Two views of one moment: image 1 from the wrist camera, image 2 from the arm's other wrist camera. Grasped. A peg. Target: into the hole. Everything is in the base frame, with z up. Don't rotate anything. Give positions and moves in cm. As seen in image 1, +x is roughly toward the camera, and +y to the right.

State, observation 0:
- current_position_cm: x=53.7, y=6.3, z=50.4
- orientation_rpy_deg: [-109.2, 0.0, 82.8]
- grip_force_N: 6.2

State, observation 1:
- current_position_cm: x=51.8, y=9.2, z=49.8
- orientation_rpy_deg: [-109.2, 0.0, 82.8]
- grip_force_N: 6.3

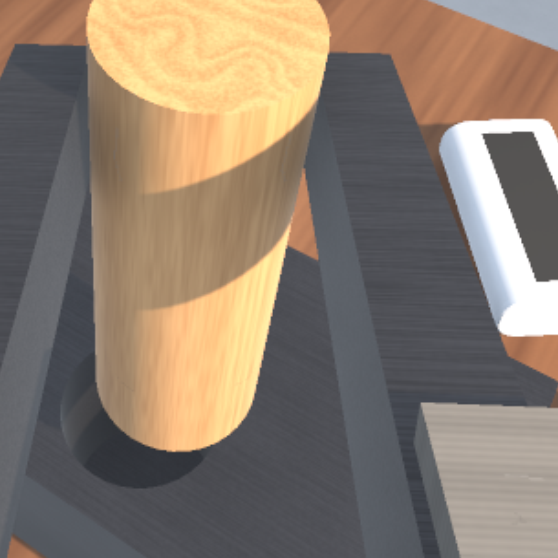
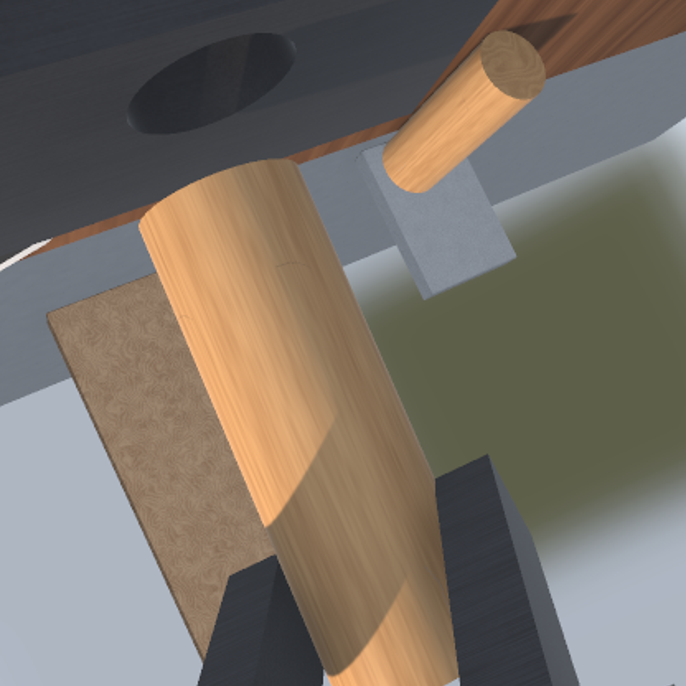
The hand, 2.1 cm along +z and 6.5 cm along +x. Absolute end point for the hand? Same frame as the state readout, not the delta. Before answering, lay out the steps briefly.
Now at x=51.8, y=9.2, z=49.8
Move by x=6.5, y=0.0, z=2.1
x: 51.8 + 6.5 = 58.3
y: 9.2 + 0.0 = 9.2
z: 49.8 + 2.1 = 51.9
=> x=58.3, y=9.2, z=51.9
